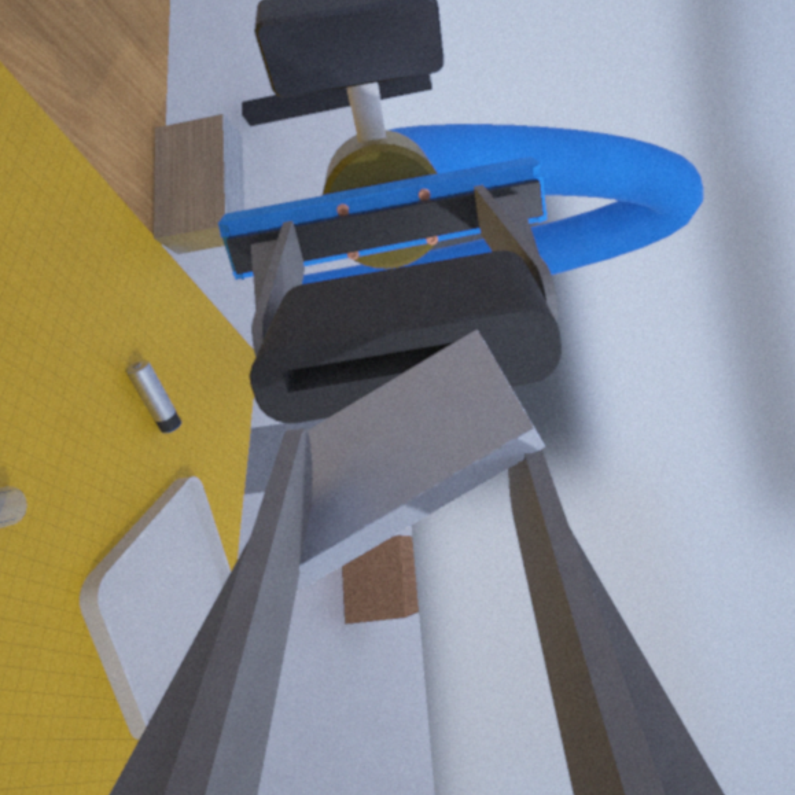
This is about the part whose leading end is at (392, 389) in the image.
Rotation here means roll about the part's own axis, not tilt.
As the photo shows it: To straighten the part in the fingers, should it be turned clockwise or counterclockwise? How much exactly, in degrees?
clockwise, 30°
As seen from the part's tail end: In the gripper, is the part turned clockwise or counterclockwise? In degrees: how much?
counterclockwise, 30°
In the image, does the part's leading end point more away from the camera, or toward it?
away
